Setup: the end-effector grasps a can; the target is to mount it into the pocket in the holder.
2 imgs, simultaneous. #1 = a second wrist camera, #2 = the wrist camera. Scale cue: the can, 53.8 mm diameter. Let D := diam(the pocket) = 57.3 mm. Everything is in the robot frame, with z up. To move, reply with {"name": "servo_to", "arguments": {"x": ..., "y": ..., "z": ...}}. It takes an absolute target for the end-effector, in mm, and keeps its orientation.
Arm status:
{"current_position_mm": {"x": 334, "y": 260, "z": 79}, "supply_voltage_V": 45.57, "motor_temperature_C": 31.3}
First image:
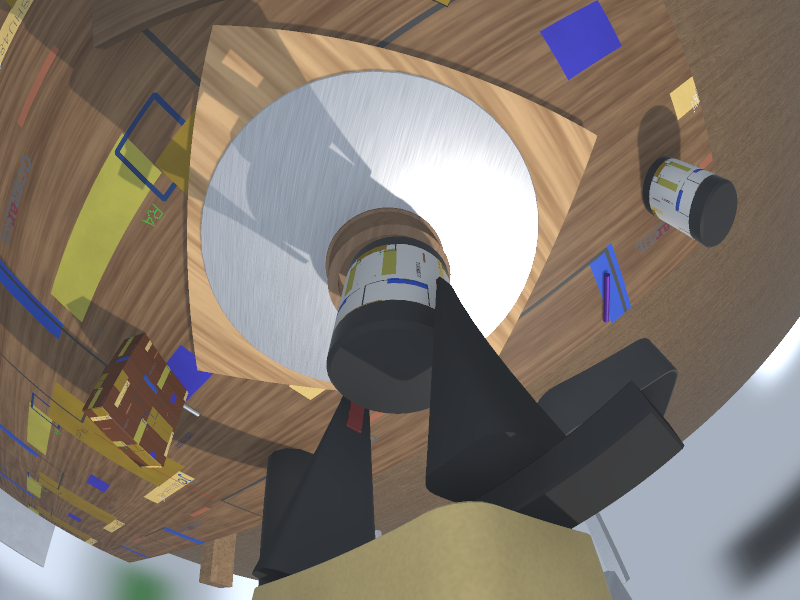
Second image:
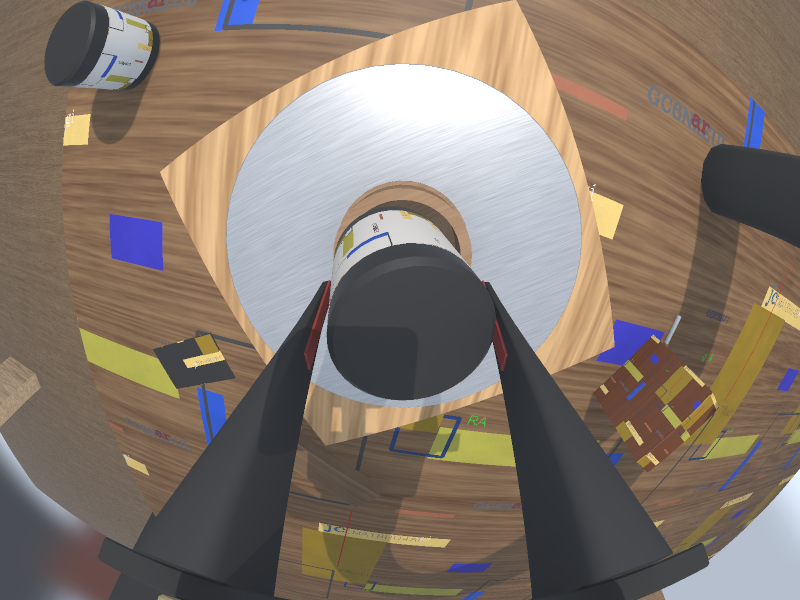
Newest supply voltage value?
45.57 V

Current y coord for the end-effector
260 mm
